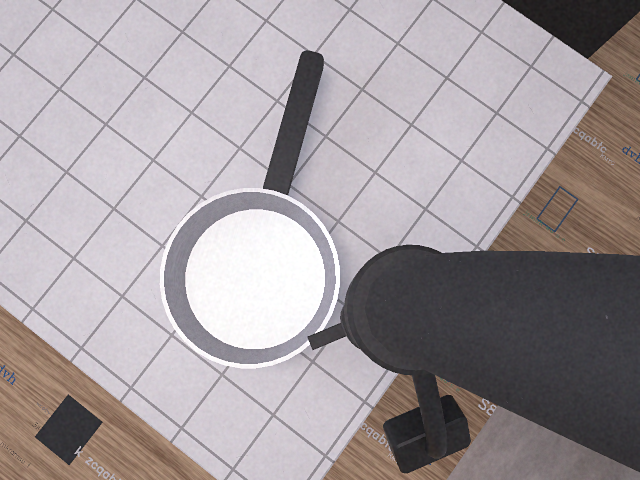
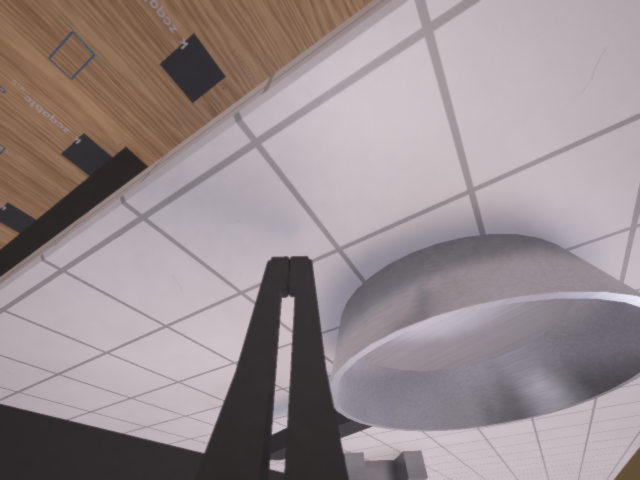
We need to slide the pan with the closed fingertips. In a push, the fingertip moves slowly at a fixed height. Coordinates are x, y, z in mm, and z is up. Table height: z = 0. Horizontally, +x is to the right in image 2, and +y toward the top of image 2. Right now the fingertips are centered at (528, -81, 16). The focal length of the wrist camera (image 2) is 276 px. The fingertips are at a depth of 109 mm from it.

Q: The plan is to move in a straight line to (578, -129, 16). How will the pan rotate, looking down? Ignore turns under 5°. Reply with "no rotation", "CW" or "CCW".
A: no rotation

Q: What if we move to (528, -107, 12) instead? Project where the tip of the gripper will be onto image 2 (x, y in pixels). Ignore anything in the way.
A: (294, 293)

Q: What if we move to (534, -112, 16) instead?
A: (306, 306)

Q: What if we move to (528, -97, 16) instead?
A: (293, 286)
